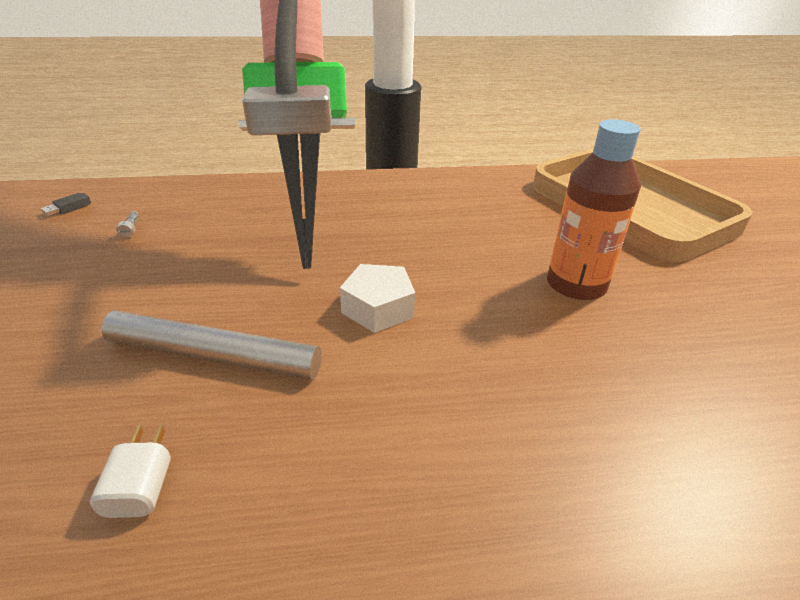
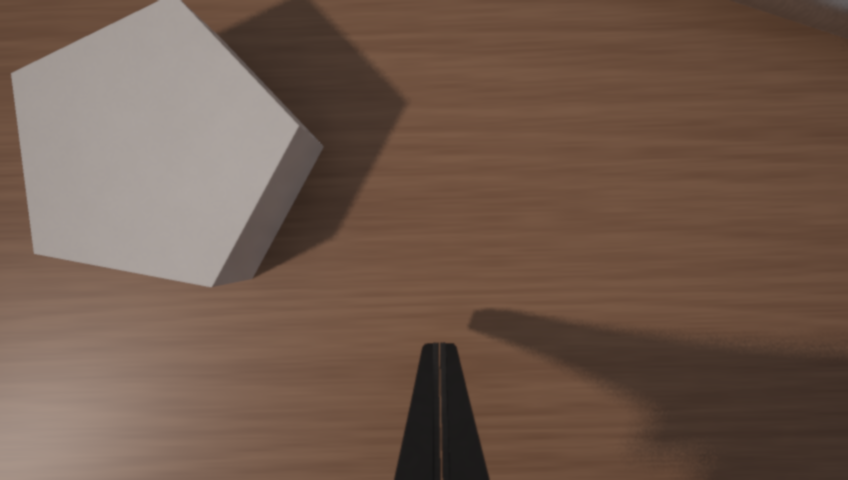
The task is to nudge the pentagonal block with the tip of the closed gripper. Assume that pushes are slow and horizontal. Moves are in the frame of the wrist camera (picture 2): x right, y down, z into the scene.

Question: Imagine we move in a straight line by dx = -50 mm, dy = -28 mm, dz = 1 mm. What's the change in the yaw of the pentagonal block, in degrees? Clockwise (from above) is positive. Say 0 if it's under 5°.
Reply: 12

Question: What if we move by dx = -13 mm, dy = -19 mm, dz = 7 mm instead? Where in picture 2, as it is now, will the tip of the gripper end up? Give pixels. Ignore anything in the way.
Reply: (379, 259)

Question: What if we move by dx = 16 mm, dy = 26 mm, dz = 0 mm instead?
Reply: (515, 472)

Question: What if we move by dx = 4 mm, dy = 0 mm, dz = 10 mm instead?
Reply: (454, 341)

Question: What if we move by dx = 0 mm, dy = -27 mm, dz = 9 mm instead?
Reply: (438, 223)

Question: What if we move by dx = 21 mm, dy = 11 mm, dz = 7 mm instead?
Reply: (530, 394)
